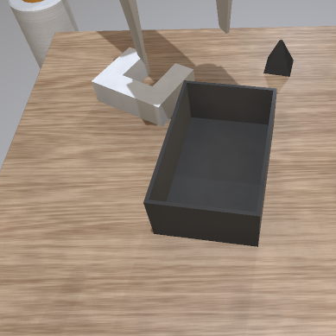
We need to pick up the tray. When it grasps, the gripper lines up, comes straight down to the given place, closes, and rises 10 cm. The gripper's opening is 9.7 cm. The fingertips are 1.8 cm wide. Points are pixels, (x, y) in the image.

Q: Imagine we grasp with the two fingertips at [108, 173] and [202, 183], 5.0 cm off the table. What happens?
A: It's held firmly, and lifts cleanly.
